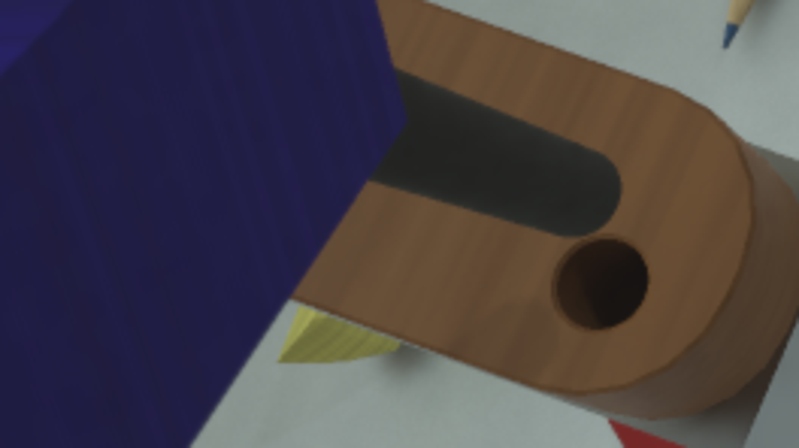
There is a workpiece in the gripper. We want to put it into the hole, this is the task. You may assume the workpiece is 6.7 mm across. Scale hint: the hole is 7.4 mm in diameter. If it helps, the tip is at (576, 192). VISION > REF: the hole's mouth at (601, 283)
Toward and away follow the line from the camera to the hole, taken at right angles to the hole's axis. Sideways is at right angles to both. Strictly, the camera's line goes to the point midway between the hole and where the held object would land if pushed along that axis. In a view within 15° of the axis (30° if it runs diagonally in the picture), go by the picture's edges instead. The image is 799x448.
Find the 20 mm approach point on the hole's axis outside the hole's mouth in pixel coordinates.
(523, 243)
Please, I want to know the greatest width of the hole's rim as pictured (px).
97 px
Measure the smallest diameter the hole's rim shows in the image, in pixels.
85 px
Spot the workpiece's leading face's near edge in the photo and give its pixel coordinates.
(614, 213)
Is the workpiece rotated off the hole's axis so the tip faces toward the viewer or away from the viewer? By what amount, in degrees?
toward, 0.8°
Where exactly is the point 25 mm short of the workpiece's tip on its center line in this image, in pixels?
(438, 144)
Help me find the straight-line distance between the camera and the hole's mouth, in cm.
19.2 cm
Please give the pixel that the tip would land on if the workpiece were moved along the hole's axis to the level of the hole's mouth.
(643, 234)
